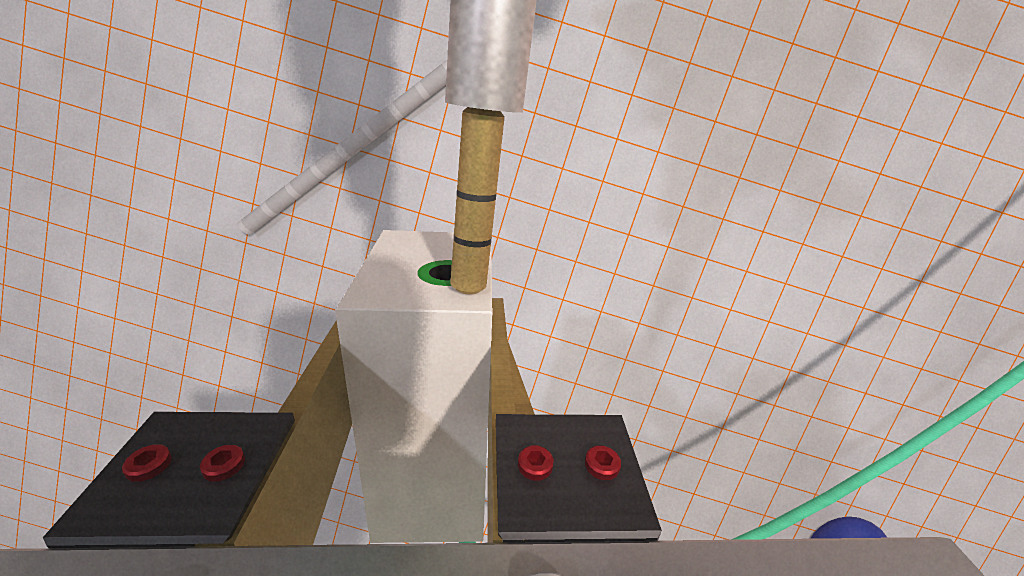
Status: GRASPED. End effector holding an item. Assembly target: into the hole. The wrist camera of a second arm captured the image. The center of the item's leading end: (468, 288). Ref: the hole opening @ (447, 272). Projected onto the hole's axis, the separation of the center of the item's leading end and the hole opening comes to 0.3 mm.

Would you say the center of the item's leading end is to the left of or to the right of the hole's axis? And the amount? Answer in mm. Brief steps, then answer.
Tip at (468, 288), hole at (447, 272)
Gap along the axis ≈ 0.3 mm
Pushed straight in, it lands at (468, 290)
Its miss has a component of 20.8 px right
Scale that way ≈ 5.47 px/mm
Offset = 20.8 / 5.47 = 3.8 mm
Answer: Right, 3.8 mm
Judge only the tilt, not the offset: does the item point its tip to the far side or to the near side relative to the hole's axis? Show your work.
If it were straight, the item would be seen about 62° from end-on
It's seen about 65° from end-on
Its rear end leans 65 - 62 = 3° to the far side, so its tip points to the near side
Answer: Near side
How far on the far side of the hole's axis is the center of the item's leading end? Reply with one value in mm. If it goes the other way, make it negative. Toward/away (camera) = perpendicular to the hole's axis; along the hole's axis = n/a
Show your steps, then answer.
Tip at (468, 288), hole at (447, 272)
Gap along the axis ≈ 0.3 mm
Pushed straight in, it lands at (468, 290)
Its miss has a component of 18.2 px to the near side
Scale that way ≈ 2.45 px/mm
Offset = 18.2 / 2.45 = 7.4 mm
Answer: -7.4
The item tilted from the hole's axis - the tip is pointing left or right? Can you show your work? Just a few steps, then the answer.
Tip at (468, 288)
30 mm back along its center line: (484, 107)
If it were straight, that would be at (470, 106)
The difference has a component of 14.6 px right
At about 6.82 px/mm, that's 14.6 / 6.82 = 2.1 mm
Its rear end leans asin(2.1 / 30) = 4° that way, so its tip points left
Answer: Left
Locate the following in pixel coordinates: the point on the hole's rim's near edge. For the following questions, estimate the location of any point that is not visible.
(446, 280)
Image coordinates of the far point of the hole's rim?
(447, 264)
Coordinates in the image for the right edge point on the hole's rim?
(465, 272)
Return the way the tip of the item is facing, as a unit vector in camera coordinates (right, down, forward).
[-0.12, 0.90, 0.41]
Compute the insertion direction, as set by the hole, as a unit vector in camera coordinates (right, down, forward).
[-0.05, 0.89, 0.46]
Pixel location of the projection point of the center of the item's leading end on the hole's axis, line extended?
(447, 270)
